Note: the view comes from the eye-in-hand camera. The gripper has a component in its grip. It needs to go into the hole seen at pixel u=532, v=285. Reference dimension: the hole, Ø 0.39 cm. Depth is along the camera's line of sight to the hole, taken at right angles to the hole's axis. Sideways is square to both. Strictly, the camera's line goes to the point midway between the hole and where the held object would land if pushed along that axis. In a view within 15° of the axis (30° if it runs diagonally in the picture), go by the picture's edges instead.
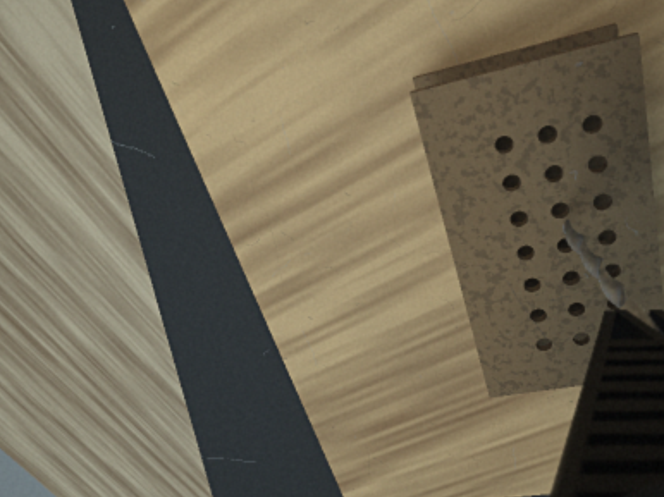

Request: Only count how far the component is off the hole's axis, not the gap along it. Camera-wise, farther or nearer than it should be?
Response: Nearer

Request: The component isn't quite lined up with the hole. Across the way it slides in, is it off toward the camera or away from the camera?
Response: toward

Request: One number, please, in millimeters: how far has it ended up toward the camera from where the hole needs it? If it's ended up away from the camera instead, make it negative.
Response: +14 mm

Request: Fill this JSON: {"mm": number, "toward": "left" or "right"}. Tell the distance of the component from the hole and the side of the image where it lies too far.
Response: {"mm": 11, "toward": "right"}

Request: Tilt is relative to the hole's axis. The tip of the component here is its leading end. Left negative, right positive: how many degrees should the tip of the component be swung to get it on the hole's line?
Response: 7°

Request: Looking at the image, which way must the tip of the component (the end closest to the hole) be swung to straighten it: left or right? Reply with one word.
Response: right
